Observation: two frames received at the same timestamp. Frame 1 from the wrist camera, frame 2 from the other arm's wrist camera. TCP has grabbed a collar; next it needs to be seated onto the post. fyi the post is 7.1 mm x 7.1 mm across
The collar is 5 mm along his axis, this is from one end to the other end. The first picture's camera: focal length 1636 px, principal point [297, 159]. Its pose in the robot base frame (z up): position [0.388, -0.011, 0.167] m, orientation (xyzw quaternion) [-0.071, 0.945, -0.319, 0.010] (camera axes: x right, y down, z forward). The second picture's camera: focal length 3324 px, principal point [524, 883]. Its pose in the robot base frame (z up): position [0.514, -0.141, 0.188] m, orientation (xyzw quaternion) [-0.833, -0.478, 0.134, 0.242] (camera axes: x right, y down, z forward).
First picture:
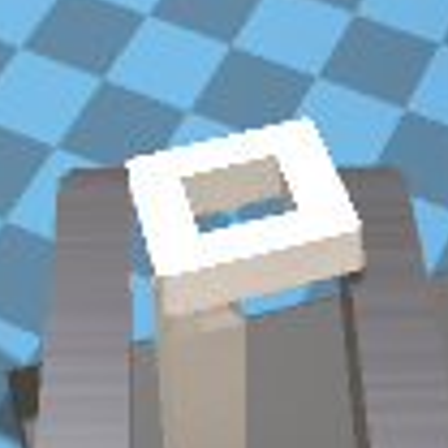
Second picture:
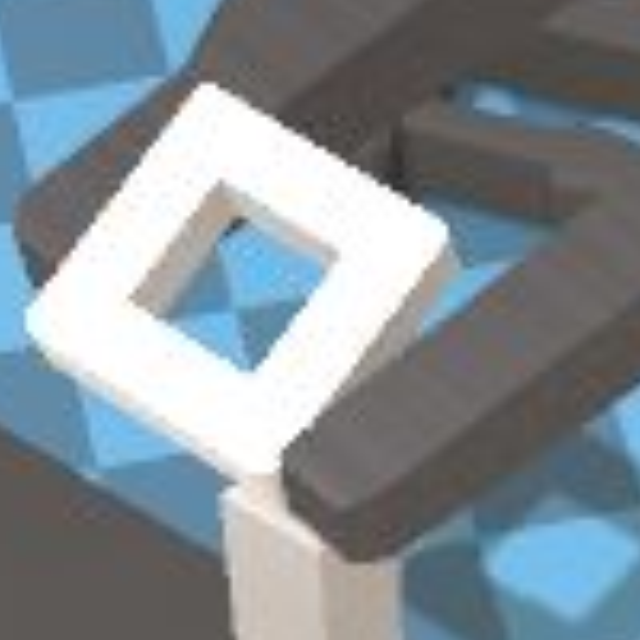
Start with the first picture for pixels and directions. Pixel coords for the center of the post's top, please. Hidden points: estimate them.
[196, 290]

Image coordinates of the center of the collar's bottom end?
[245, 235]

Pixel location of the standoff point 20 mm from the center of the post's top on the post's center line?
[191, 156]

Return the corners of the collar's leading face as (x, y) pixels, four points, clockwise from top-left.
[132, 202], [315, 158], [367, 270], [166, 321]

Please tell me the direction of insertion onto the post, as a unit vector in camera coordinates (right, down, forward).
[-0.03, 0.61, 0.80]

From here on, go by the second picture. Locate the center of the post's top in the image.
[306, 468]

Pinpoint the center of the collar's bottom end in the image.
[253, 313]

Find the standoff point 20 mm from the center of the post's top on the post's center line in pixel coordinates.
[288, 220]

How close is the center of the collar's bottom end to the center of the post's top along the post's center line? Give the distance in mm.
9.1 mm

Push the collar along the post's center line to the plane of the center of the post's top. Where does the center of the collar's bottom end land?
[262, 420]

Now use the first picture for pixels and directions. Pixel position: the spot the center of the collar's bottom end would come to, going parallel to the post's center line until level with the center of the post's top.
[244, 292]

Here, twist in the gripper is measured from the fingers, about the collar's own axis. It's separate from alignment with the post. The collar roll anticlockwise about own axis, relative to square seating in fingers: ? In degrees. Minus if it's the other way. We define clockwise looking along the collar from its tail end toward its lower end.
10

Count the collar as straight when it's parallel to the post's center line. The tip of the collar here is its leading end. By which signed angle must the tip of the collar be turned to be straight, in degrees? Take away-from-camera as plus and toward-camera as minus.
+17°

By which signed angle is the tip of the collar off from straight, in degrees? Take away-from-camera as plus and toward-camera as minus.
-17°

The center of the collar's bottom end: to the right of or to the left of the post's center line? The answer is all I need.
right

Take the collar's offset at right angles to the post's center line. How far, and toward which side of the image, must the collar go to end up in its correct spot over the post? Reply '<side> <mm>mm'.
left 4.3mm

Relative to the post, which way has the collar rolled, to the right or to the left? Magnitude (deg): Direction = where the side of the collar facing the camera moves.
left, 1°

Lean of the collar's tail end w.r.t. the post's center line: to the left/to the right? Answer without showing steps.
left

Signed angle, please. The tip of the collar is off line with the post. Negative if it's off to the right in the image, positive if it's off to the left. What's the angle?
-7°

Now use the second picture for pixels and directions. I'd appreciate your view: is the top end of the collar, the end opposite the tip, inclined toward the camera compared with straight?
Yes

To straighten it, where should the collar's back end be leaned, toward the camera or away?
It should be leaned away from the camera.
